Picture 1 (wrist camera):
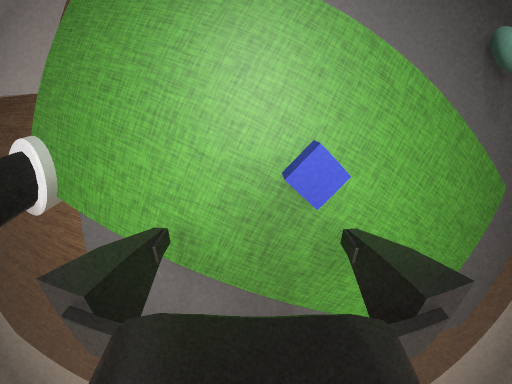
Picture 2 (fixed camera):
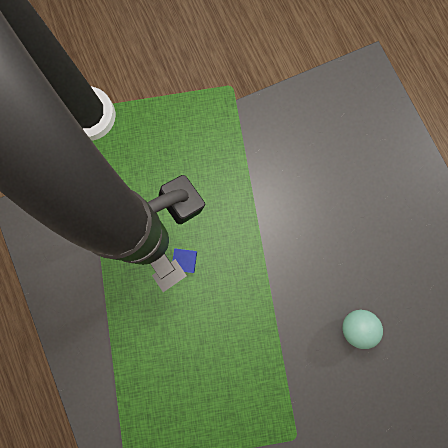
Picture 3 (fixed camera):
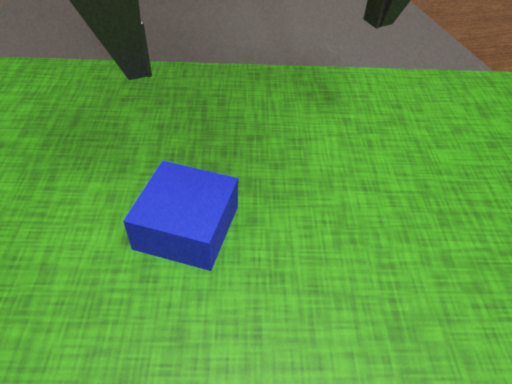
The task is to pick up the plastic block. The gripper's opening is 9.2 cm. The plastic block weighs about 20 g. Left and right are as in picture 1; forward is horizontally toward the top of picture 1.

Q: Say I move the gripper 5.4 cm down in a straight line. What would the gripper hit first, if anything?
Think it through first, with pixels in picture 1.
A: Path of the gripper's tip: (255, 238) to (255, 198)
Height above the table: 6.6 cm to 1.2 cm
After 4.8 cm, a finger hits the plastic block at (319, 207).
Answer: The plastic block
